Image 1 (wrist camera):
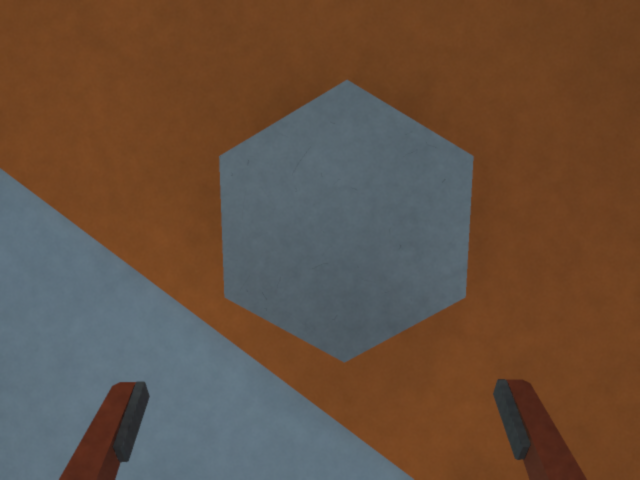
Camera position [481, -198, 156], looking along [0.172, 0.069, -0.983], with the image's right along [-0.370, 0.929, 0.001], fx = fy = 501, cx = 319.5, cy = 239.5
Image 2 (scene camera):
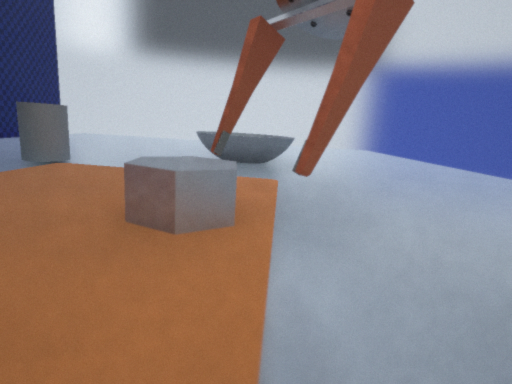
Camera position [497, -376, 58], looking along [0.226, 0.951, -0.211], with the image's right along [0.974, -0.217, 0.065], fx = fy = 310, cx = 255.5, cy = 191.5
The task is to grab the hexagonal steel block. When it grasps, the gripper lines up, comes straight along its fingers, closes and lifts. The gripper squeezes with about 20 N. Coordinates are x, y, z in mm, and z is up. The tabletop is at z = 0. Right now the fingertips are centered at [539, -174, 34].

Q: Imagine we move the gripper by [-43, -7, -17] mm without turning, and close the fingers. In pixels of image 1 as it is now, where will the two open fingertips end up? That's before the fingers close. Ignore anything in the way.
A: [191, 219] and [516, 217]

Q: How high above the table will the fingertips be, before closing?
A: 17 mm

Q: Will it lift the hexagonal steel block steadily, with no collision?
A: Yes.
